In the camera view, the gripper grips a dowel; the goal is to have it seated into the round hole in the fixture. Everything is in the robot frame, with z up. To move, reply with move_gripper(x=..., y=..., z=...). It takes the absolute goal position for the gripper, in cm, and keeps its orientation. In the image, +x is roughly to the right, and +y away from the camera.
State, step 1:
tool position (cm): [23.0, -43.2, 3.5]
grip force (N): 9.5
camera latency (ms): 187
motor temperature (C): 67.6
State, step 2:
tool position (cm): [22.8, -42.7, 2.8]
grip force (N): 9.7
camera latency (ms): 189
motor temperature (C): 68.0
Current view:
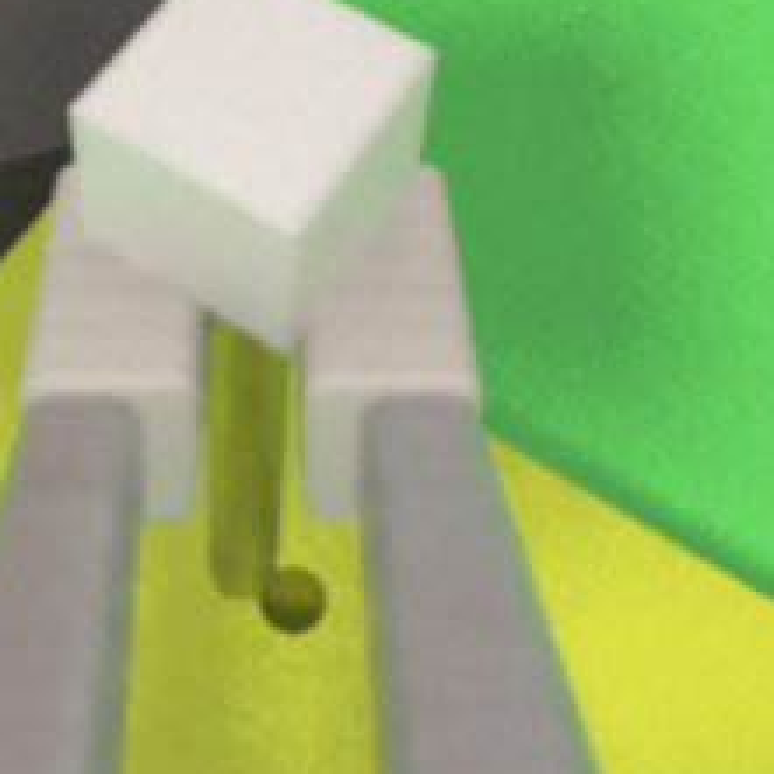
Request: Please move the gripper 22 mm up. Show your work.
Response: Now at [22.8, -42.7, 2.8]
Move by [0.0, 0.0, 2.2]
x: 22.8 + 0.0 = 22.8
y: -42.7 + 0.0 = -42.7
z: 2.8 + 2.2 = 5.0
So: move_gripper(x=22.8, y=-42.7, z=5.0)
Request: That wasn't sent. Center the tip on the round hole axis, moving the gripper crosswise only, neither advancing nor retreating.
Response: move_gripper(x=23.2, y=-42.7, z=2.8)
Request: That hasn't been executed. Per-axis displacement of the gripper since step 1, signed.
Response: [-0.2, 0.5, -0.7]
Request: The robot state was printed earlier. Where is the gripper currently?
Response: [22.8, -42.7, 2.8]
